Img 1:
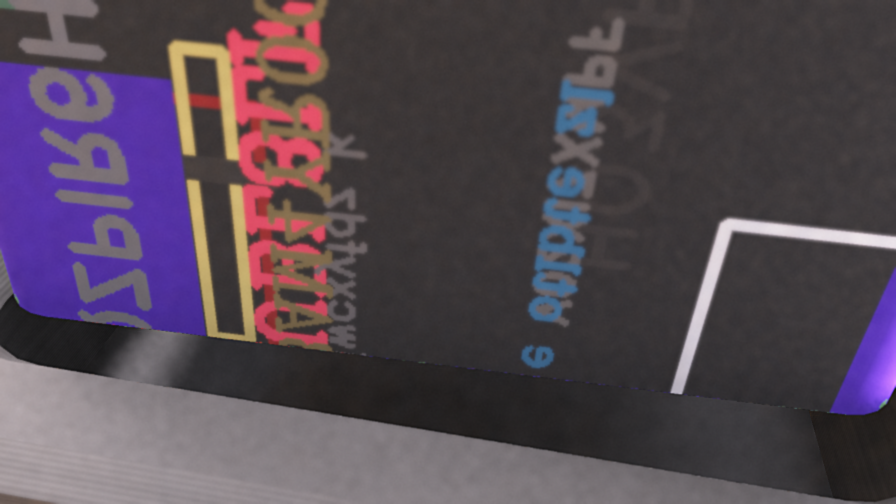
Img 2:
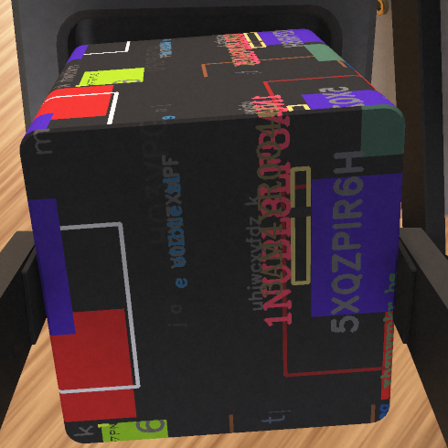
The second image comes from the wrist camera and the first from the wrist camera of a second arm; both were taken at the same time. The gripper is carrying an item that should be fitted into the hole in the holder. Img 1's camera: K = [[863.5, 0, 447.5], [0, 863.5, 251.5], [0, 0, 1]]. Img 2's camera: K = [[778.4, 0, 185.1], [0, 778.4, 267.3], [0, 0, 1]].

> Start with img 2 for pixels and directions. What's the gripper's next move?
Swing the item's rear end 2.2 degrees left, pivoting on its leading end. Roll it 2.5 degrees clockwise, as seen from its rear end. Then guide it straight in.
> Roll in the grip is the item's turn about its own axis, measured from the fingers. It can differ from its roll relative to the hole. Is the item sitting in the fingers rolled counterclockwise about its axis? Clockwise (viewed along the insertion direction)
yes
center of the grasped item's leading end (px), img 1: (474, 150)
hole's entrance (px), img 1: (488, 167)
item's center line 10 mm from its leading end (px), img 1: (485, 27)
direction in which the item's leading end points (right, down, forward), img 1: [-0.06, 0.81, 0.58]
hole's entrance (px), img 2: (200, 148)
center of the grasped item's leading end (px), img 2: (200, 155)
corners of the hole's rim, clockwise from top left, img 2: (63, 20), (334, 14), (320, 261), (84, 265)
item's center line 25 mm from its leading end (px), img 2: (206, 196)
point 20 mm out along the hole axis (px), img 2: (201, 178)
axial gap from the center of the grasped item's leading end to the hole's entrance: 1.3 mm
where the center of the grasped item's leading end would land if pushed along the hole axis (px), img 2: (200, 154)
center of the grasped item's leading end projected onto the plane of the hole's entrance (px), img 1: (473, 165)
